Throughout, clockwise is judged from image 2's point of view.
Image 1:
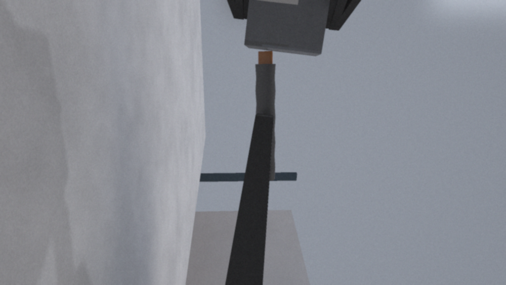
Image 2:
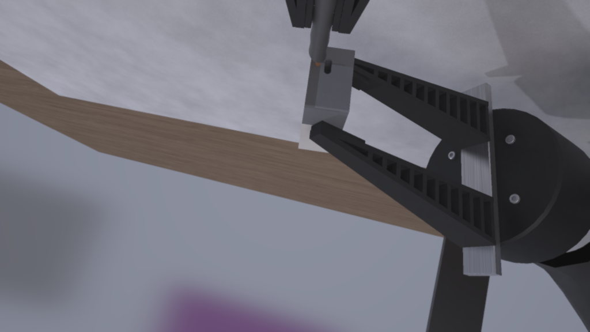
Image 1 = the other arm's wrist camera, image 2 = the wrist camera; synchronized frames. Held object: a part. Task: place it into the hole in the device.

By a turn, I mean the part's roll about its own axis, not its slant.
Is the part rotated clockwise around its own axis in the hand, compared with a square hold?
no
